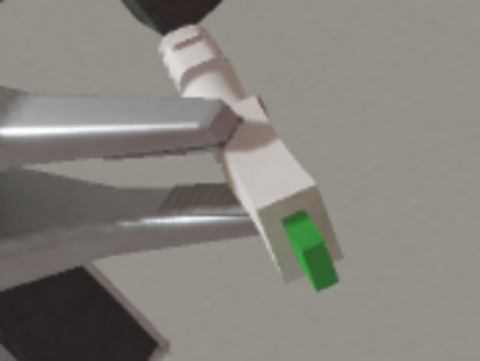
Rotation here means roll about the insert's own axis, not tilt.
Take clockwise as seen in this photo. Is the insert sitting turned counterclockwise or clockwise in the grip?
Clockwise
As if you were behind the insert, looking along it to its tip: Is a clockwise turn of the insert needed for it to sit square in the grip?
Yes
